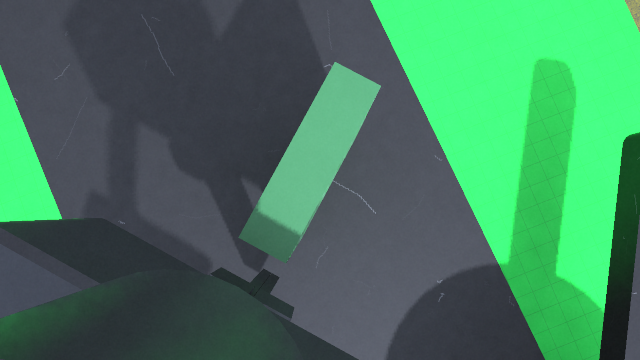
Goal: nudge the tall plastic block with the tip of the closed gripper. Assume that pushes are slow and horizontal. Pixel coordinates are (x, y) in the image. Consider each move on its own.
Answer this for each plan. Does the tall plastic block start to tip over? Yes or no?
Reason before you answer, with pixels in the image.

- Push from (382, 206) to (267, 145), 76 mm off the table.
Center of mass: (313, 174)
The push is 76 mm up, and the edge of the base is 9 mm past the center of mass.
Tipping takes table friction over about 0.1, and most tables have more.
Answer: Yes

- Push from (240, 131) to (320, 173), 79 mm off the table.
Center of mass: (313, 174)
The push is 79 mm up, and the edge of the base is 9 mm past the center of mass.
Tipping takes table friction over about 0.1, and most tables have more.
Answer: Yes
